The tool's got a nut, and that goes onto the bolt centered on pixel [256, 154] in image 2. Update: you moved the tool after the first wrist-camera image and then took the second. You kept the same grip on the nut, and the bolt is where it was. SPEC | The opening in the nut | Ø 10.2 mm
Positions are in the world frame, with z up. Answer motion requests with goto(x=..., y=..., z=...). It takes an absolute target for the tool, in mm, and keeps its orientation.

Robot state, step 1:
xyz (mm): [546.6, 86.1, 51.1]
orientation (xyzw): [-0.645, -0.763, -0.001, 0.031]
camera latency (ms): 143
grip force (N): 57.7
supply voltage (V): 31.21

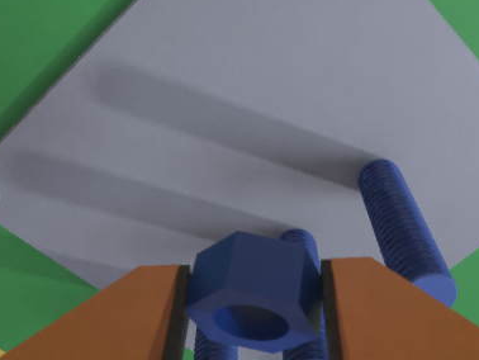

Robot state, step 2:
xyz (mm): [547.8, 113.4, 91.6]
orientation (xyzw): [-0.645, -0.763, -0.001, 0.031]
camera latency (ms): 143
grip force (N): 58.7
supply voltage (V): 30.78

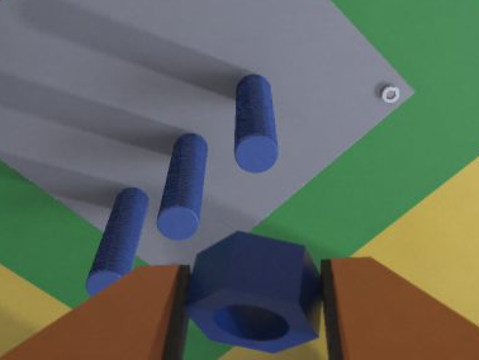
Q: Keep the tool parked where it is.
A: goto(x=547.8, y=113.4, z=91.6)

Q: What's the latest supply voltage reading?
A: 30.78 V
